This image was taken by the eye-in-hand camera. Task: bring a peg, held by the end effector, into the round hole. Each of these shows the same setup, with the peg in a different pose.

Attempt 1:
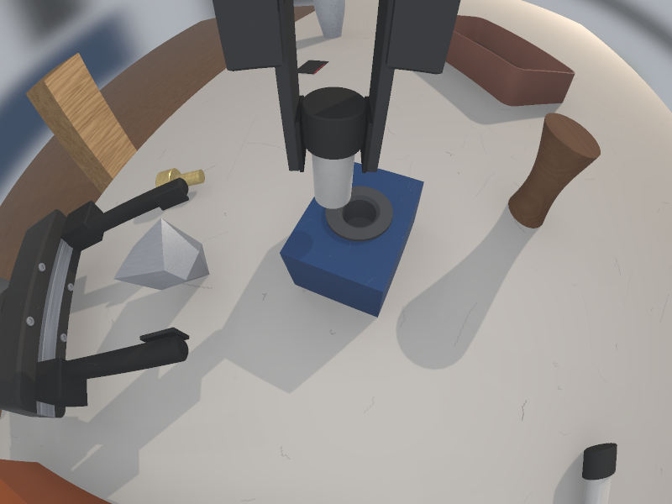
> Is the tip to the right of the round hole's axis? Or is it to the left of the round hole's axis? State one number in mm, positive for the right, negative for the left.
-10.4
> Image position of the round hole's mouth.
(359, 210)

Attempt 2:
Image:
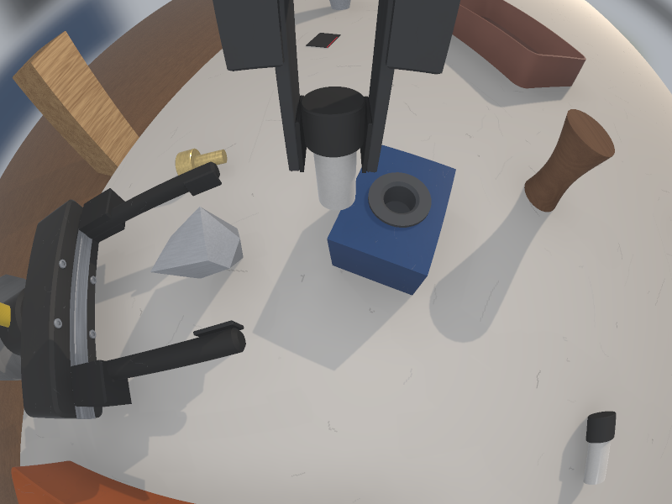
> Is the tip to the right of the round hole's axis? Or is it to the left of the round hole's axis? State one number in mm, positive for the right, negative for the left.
-26.5
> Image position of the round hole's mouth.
(400, 197)
